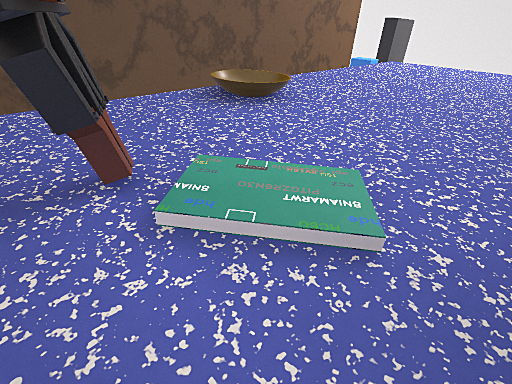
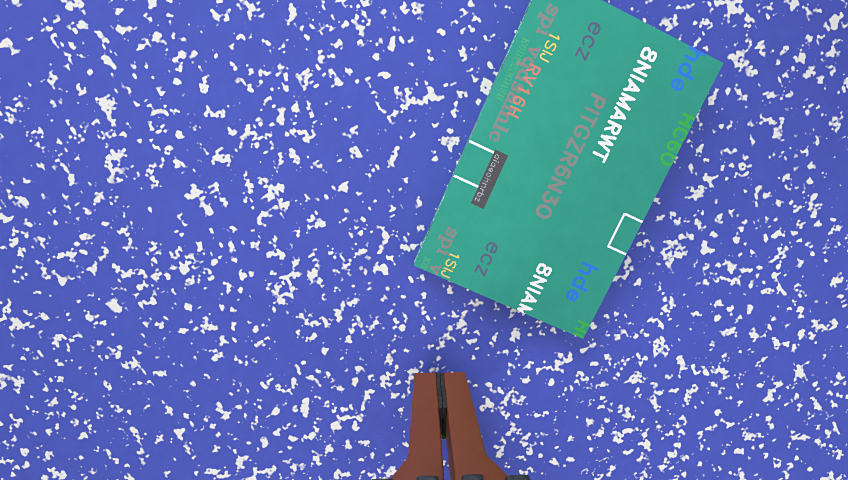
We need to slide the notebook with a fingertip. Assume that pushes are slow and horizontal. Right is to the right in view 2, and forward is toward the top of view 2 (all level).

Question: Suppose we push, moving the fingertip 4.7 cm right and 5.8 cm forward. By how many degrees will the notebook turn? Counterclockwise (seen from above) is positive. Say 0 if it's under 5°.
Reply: 12

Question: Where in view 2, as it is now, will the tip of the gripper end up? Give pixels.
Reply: (543, 264)
